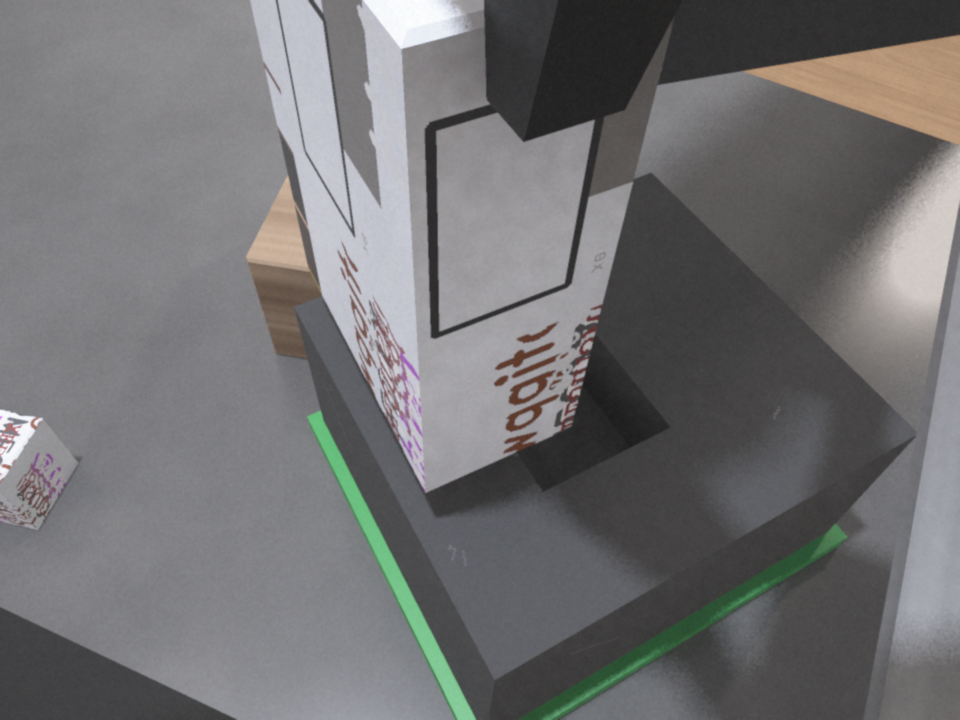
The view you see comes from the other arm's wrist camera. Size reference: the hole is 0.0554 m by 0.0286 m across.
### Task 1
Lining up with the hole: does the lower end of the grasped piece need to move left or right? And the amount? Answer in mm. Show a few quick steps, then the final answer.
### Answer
Leading end at [430, 345], hole at [530, 352]
Gap along the axis ≈ 10.2 mm
Pushed straight in, it lands at [432, 376]
Its miss has a component of 97.4 px left
Scale that way ≈ 5.01 px/mm
Offset = 97.4 / 5.01 = 19.4 mm
Final answer: 19.4 mm right
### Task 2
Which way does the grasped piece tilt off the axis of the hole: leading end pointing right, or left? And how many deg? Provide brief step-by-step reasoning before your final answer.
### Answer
Leading end at [430, 345]
50 mm back along its center line: [424, 121]
If it were straight, that would be at [420, 118]
The difference has a component of 3.5 px right
At about 7.45 px/mm, that's 3.5 / 7.45 = 0.5 mm
Its back end leans asin(0.5 / 50) = 1° that way, so its leading end points left
Final answer: 1° left
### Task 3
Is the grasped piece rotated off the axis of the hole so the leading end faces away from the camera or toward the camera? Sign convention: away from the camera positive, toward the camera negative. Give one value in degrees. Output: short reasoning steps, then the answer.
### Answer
If it were straight, the grasped piece would be seen about 38° from end-on
It's seen about 37° from end-on
Its back end leans 38 - 37 = 1° toward the camera, so its leading end points away from the camera
Final answer: 1
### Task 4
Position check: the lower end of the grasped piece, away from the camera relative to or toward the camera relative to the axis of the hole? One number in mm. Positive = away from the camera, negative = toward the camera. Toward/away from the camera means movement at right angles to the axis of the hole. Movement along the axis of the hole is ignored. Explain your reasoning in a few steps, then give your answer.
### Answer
Leading end at [430, 345], hole at [530, 352]
Gap along the axis ≈ 10.2 mm
Pushed straight in, it lands at [432, 376]
Its miss has a component of 28.4 px toward the camera
Scale that way ≈ 4.04 px/mm
Offset = 28.4 / 4.04 = 7.0 mm
Final answer: -7.0
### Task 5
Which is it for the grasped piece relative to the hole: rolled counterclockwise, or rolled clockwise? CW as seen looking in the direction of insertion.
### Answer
clockwise
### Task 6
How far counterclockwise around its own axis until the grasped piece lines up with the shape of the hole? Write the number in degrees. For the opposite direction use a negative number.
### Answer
2
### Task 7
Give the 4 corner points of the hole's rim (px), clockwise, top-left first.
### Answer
[407, 287], [521, 243], [670, 427], [542, 492]
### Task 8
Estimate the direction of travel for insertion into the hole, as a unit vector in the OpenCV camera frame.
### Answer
[-0.02, 0.60, 0.80]
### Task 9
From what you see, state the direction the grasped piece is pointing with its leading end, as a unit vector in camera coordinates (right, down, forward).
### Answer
[-0.03, 0.58, 0.81]
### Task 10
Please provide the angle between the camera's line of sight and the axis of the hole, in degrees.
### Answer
37
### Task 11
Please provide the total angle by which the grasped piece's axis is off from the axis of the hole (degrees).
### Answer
1
